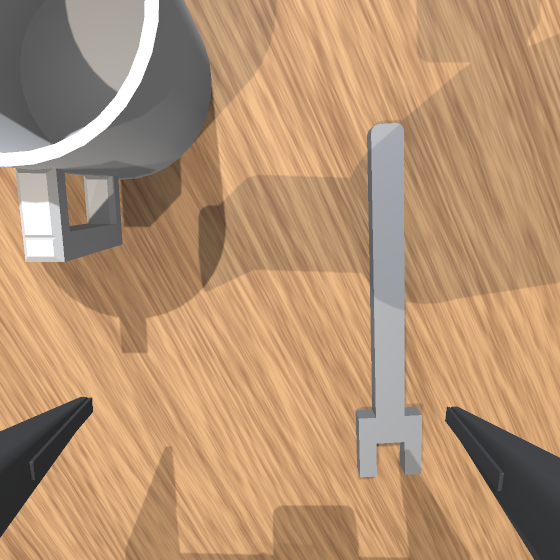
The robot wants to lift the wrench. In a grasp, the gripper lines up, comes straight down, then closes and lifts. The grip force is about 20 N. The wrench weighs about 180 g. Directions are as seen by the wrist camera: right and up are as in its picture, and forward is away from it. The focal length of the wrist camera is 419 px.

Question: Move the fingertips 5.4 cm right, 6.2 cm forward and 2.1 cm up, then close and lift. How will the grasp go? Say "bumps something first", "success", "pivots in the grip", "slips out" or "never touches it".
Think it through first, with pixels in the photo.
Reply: Open fingertips: (271, 317) and (509, 324)
Their height above the table: 1.3 cm
Way in: clear.
Between the pads: nothing. They close 0.5 cm short of it.
Answer: never touches it

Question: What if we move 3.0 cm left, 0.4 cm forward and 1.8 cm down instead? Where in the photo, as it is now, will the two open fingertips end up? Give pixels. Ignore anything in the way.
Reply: (6, 455) and (348, 463)

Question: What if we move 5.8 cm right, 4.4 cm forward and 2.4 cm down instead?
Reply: (279, 431) and (541, 437)

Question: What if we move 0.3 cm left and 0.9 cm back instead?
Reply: (69, 414) and (449, 424)
